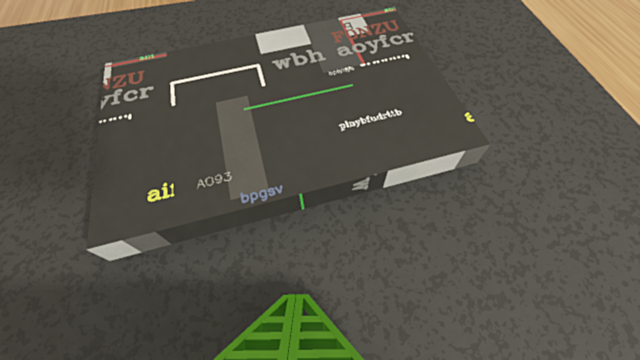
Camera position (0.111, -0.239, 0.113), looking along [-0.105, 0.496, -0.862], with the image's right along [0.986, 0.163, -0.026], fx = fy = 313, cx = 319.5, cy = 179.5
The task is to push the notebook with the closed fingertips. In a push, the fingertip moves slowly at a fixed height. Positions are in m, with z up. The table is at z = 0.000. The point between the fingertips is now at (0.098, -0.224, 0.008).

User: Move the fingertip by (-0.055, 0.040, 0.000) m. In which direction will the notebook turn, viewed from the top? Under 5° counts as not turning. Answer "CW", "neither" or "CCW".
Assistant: CW

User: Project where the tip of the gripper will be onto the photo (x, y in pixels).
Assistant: (182, 172)

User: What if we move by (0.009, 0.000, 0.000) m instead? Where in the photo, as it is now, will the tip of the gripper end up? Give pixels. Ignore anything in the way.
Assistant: (324, 304)

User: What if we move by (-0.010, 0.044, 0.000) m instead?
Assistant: (294, 177)

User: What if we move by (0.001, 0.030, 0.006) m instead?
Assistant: (316, 207)
